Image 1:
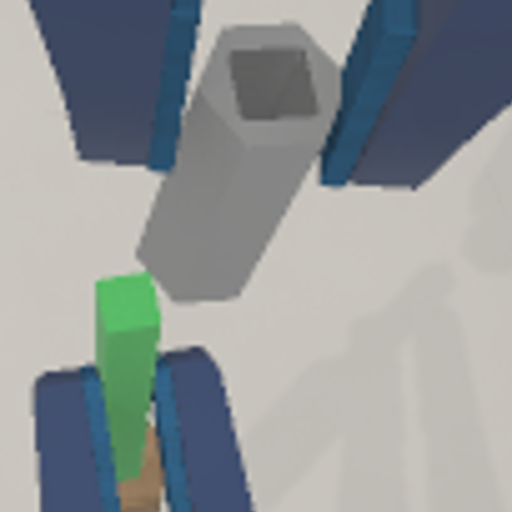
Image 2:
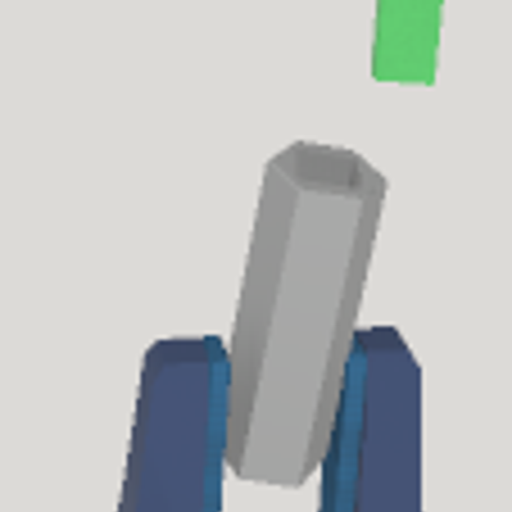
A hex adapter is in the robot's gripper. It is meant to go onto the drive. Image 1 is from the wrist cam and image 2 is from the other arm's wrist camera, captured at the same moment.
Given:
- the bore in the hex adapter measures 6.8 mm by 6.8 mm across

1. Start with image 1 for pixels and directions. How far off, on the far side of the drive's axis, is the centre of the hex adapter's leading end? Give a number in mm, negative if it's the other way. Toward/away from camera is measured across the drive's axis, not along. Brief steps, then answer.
Image 1: leading end at x=196, y=251, drive at x=128, y=302
Image 2: leading end at x=328, y=168, drive at x=402, y=70
Let g be the gap along the axis, d the offset away from image 1's camera, and s the offset to the right in image 1
s ≈ 6.5 mm
In image 1 it looks 5.8 mm out along the axis: 0.35 g + 0.94 d - 0.05 s = 5.8
In image 2 it looks 11.1 mm out along the axis: 0.92 g - 0.35 d + 0.15 s = 11.1
Solving: g = 11.8 mm, d = 2.1 mm
Final answer: 2.1
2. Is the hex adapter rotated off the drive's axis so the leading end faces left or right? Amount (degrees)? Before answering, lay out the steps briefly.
Leading end at x=196, y=251
30 mm back along its center line: x=259, y=112
If it were straight, that would be at x=220, y=117
The difference has a component of 38.6 px right
At about 11.74 px/mm, that's 38.6 / 11.74 = 3.3 mm
Its rear end leans asin(3.3 / 30) = 6° that way, so its leading end points left
Final answer: 6 deg left
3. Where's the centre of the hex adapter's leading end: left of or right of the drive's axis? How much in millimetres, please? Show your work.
Leading end at x=196, y=251, drive at x=128, y=302
Gap along the axis ≈ 11.8 mm
Pushed straight on, it lands at x=189, y=291
Its miss has a component of 58.7 px right
Scale that way ≈ 9.04 px/mm
Offset = 58.7 / 9.04 = 6.5 mm
Final answer: 6.5 mm right
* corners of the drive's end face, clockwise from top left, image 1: x=95, y=280, x=151, y=270, x=162, y=323, x=106, y=333
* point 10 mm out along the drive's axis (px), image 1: x=131, y=268
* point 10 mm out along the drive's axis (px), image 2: x=393, y=158
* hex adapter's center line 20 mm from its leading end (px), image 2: x=293, y=332
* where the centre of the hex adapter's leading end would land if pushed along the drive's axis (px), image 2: x=336, y=65
